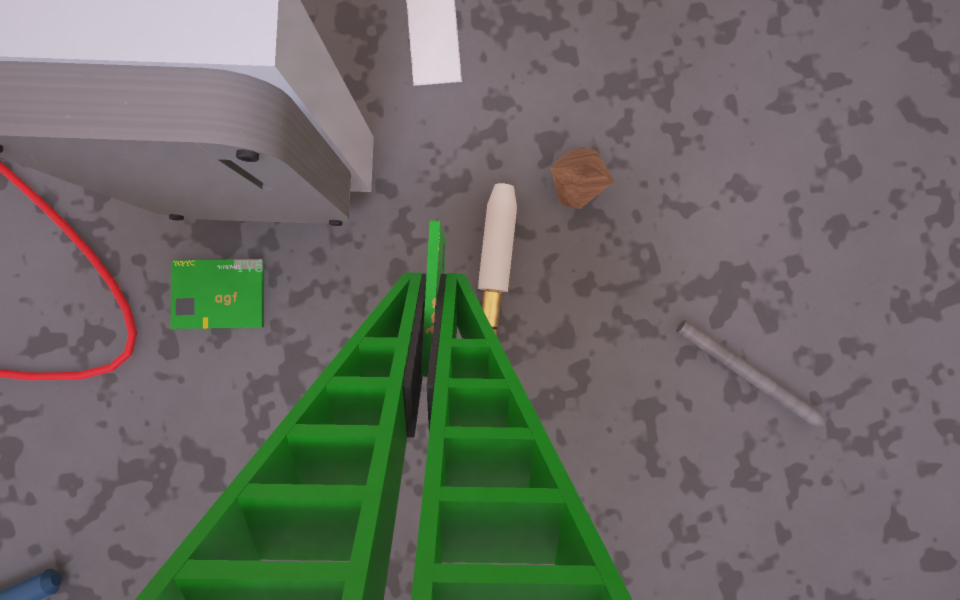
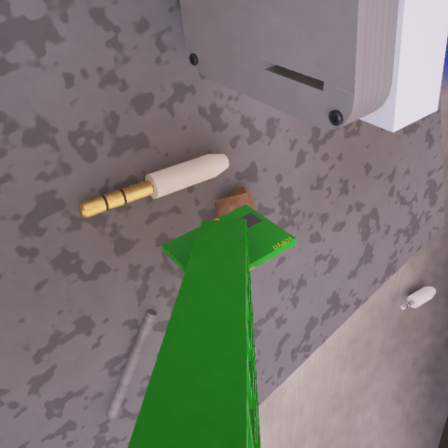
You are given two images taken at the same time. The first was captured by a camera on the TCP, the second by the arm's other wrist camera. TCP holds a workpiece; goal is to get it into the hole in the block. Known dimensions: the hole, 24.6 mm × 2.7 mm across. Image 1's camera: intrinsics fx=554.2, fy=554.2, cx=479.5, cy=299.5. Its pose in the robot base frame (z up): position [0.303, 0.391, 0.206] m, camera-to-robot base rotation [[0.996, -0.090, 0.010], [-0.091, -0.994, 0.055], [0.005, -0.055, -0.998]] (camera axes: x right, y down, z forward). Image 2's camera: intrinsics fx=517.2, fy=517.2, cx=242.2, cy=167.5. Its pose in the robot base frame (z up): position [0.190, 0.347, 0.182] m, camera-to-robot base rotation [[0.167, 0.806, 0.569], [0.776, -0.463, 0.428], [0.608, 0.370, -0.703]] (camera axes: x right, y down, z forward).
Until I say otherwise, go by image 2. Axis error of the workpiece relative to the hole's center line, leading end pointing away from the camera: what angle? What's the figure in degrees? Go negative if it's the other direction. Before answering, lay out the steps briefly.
If it were straight, the workpiece would be seen about 60° from end-on
It's seen about 59° from end-on
Its back end leans 60 - 59 = 1° closer to the camera, so its leading end points farther from the camera
Answer: 1

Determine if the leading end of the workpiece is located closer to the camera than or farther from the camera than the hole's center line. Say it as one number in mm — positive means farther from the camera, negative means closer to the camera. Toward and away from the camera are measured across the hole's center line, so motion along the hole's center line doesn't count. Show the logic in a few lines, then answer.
Image 2: leading end at (270,222), hole at (291,74)
Image 1: leading end at (438,231), hole at (247,176)
Let g be the gap along the axis, d the offset away from image 2's camera, and s the offset downward in image 2
s ≈ 36.9 mm
In image 2 it looks 20.9 mm out along the axis: 0.78 g + 0.61 d - 0.1 s = 20.9
In image 1 it looks 40.5 mm across the axis (right is positive): 0.86 d + 0.51 s = 40.5
Solving: g = 11.8 mm, d = 25.2 mm
Answer: 25.2
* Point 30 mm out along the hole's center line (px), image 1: (240,305)
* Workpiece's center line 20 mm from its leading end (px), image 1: (433,319)
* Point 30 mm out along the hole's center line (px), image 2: (202,107)
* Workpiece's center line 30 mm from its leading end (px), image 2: (189,265)
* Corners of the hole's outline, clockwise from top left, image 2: (263,60), (323,81), (323,91), (264,69)
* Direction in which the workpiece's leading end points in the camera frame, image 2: [0.79, -0.35, 0.51]
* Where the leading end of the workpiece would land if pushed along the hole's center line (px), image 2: (297,208)
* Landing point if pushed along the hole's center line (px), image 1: (440,181)

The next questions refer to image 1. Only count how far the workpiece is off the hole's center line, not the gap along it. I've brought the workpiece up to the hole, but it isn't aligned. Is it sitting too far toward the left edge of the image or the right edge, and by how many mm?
The right edge, 43.0 mm
